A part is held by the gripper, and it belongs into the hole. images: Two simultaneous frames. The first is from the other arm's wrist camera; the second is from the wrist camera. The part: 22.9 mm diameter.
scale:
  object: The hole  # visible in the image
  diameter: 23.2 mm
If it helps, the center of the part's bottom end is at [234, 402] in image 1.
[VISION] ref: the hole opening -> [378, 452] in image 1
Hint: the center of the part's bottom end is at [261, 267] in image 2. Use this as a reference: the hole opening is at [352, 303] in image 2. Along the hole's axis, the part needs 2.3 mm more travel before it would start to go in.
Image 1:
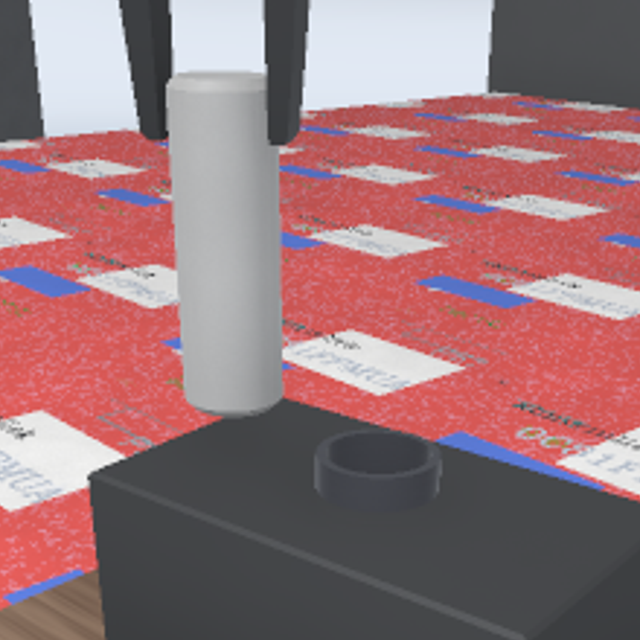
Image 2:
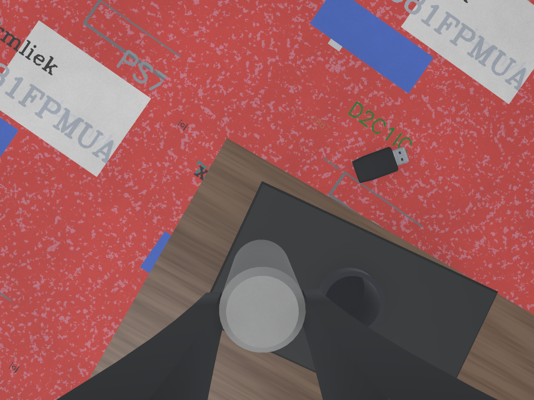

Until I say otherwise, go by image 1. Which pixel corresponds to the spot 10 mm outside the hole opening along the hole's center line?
[379, 408]
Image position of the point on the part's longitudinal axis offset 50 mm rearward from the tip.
[225, 179]
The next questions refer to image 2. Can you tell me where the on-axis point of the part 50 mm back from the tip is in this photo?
[261, 294]
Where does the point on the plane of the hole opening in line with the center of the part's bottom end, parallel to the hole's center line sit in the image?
[261, 266]
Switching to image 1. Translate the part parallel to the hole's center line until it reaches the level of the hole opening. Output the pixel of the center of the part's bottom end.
[234, 411]
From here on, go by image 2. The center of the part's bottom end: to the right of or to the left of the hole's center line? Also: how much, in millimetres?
left, 38 mm
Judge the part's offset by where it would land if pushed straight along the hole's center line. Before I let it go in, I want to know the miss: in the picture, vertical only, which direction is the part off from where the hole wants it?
Up
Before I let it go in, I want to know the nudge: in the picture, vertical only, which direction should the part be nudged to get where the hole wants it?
Down
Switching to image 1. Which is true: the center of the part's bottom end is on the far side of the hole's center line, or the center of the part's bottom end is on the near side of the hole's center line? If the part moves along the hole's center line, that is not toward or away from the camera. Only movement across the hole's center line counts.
far side
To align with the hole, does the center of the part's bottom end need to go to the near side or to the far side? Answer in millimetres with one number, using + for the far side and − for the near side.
-25
